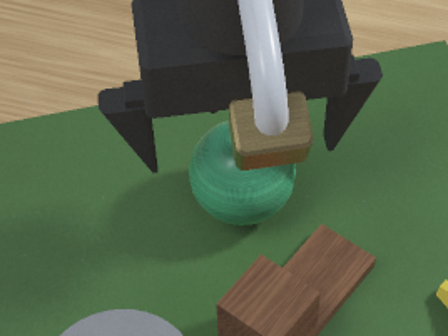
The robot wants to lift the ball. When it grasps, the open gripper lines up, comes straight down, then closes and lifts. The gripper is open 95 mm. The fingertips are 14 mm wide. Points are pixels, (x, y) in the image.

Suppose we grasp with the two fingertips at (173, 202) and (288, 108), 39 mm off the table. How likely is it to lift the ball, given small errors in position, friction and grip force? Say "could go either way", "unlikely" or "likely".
likely
